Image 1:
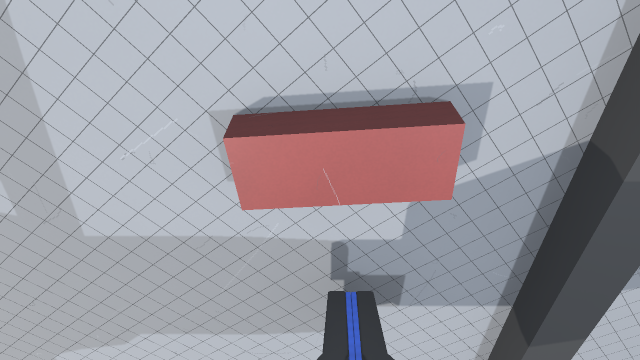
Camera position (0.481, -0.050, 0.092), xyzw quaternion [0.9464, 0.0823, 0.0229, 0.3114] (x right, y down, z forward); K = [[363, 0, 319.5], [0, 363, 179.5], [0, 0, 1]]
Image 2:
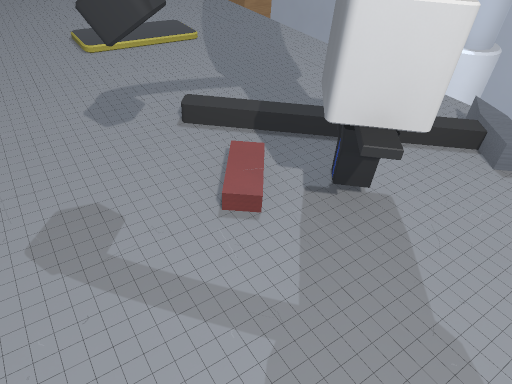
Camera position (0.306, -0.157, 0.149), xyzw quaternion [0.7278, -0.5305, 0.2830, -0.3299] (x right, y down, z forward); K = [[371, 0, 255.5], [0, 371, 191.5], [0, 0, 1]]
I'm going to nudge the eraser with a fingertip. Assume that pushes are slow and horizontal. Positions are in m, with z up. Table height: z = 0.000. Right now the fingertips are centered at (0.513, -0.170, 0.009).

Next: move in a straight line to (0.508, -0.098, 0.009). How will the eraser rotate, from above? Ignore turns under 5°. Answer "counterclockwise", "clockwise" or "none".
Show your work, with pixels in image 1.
The push goes from (349, 310) to (392, 152).
In image 1, it goes mostly up.
The center of mass is at (342, 157). Projected to the push's height, it's at (343, 162).
The push's line passes right of the center of mass.
Pushing up, right of the center of mass, turns it counterclockwise.
Answer: counterclockwise

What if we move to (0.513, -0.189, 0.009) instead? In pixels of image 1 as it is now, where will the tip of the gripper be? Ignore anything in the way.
(339, 336)
